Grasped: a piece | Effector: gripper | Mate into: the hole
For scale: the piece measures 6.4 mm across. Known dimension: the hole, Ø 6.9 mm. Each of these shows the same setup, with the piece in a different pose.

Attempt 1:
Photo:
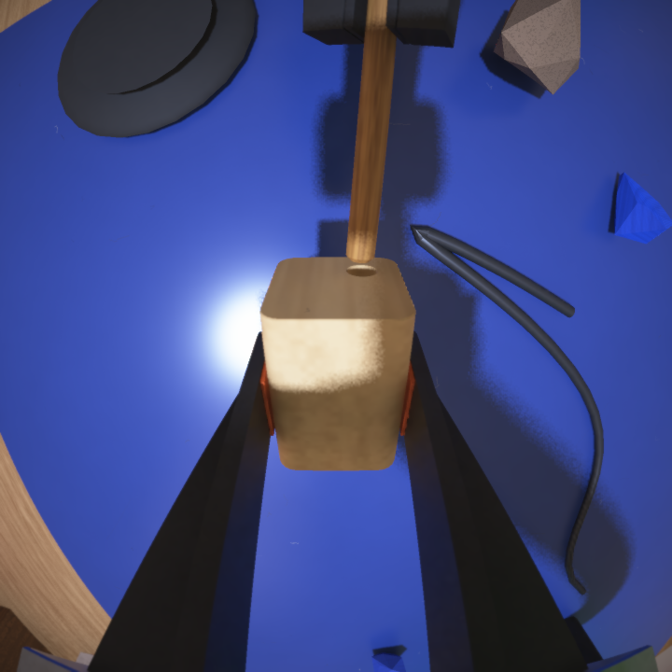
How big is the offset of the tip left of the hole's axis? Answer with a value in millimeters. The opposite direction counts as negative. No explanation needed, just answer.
+0.6
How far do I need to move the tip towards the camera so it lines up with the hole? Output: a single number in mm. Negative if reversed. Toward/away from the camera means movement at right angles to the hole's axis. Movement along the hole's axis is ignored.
-1.5
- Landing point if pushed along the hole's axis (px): (359, 272)
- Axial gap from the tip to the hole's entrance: 3.1 mm

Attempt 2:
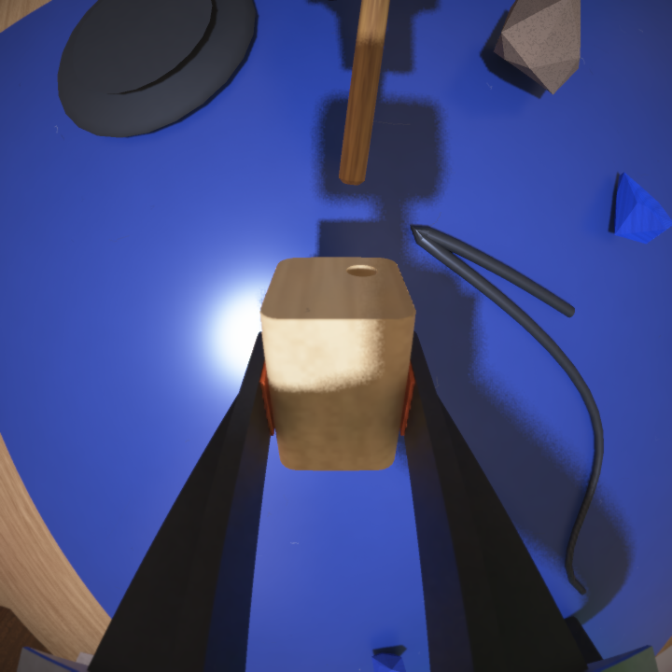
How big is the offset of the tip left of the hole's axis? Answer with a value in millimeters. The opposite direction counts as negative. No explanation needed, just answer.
+3.0
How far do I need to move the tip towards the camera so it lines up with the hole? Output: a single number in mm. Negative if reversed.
+12.2
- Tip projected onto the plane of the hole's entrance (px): (350, 253)
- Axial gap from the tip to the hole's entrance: 18.4 mm

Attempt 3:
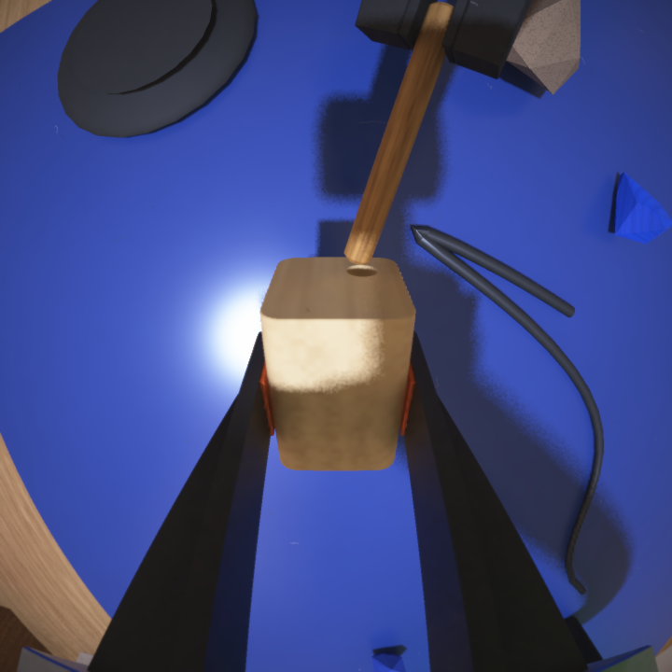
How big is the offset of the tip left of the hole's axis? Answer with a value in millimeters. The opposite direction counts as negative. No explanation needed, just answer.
+1.4
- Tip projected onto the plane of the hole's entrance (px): (355, 270)
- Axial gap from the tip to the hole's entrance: 2.4 mm

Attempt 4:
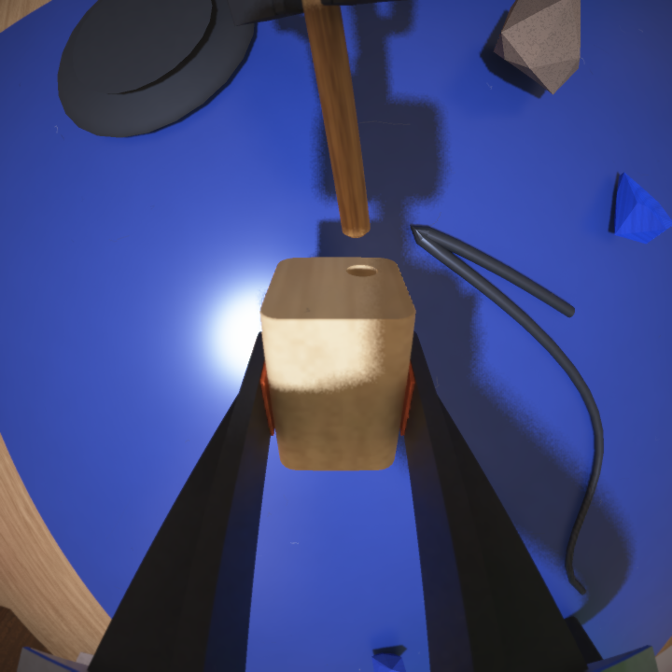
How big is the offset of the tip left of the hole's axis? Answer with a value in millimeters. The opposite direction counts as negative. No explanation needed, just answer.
+1.4
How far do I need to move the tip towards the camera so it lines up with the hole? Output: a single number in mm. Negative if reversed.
+2.5
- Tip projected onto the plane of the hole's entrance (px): (356, 266)
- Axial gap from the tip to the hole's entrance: 8.3 mm

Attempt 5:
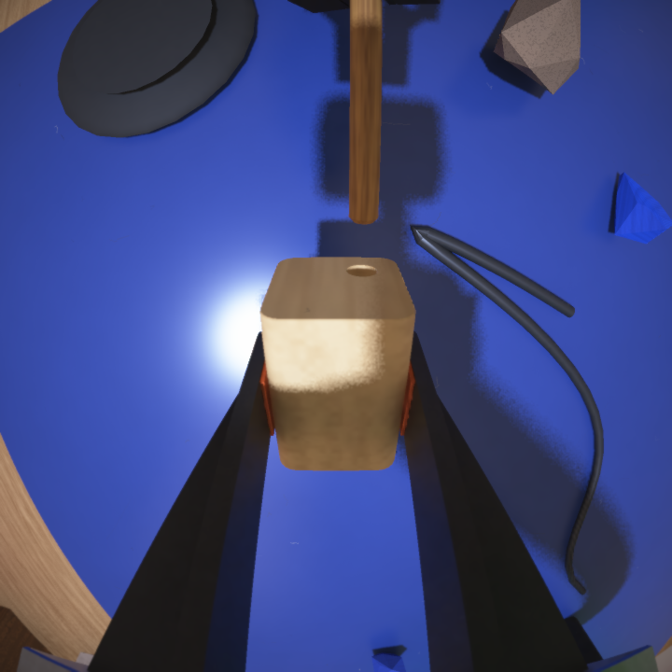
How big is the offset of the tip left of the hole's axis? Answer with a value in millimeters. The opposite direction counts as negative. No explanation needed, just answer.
0.0
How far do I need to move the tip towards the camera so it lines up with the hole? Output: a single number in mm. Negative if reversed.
0.0
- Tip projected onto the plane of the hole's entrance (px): (361, 270)
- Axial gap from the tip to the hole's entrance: 11.6 mm

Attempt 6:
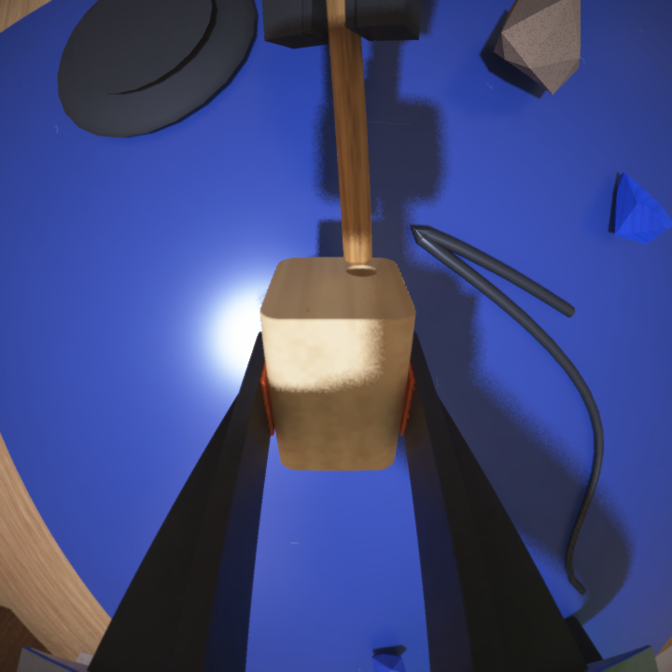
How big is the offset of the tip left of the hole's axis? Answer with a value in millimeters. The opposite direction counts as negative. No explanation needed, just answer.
+0.9
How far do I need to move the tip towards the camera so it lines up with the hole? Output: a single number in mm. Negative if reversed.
-1.7
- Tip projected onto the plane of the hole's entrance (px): (358, 273)
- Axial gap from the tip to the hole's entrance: 2.6 mm

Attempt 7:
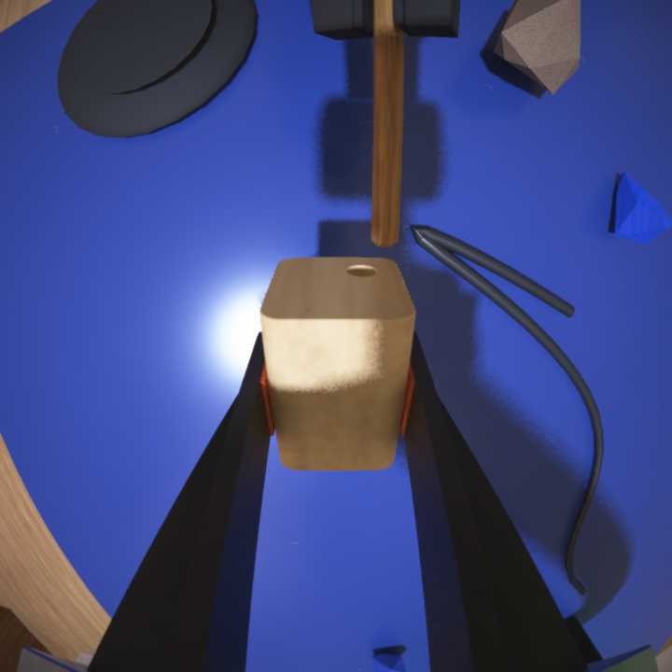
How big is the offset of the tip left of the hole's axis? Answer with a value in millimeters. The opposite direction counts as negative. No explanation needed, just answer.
-5.0
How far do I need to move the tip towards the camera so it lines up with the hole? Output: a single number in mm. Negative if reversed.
+4.7
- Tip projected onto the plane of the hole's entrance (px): (383, 264)
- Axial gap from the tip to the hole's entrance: 5.2 mm

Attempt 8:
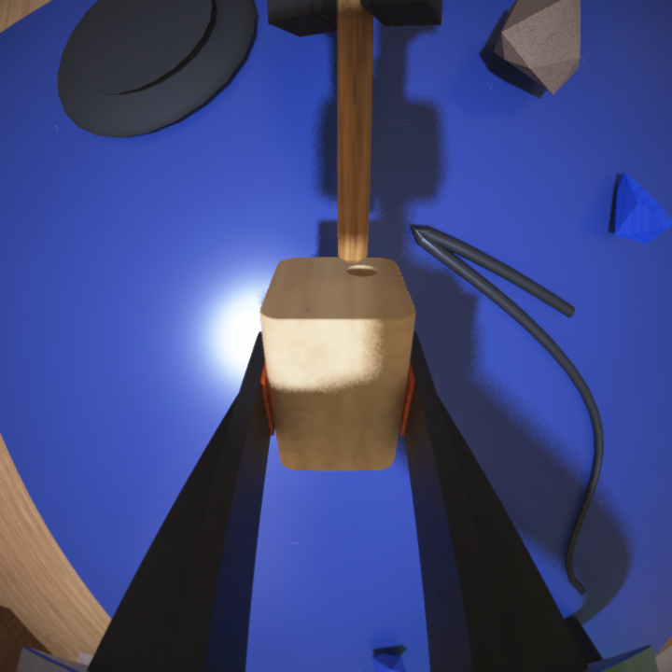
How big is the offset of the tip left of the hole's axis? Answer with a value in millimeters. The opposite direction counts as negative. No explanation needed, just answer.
+2.2
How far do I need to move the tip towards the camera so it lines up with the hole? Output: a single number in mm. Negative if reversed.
-4.0
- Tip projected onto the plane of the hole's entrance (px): (352, 276)
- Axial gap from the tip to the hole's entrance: 4.2 mm
